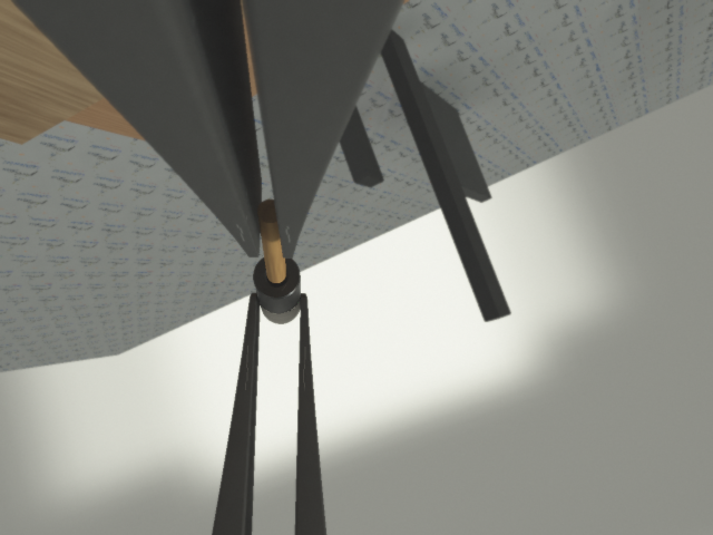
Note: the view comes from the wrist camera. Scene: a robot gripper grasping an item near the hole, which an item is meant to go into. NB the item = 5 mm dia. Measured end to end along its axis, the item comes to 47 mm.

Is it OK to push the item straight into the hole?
Yes. It's lined up and straight, so push it straight in.
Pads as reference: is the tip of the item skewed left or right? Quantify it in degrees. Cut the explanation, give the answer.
0.7° left
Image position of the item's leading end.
[276, 274]
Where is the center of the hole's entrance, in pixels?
[276, 275]
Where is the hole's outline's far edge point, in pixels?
[275, 265]
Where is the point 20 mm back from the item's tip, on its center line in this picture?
[274, 252]
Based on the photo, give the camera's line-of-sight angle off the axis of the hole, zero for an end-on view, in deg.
15.1
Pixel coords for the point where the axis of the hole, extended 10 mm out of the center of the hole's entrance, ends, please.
[275, 265]
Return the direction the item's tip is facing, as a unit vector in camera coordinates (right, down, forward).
[-0.07, 0.26, 0.96]
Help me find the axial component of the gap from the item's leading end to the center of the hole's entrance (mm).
2.0
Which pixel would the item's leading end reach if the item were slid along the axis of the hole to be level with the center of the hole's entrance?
[276, 276]
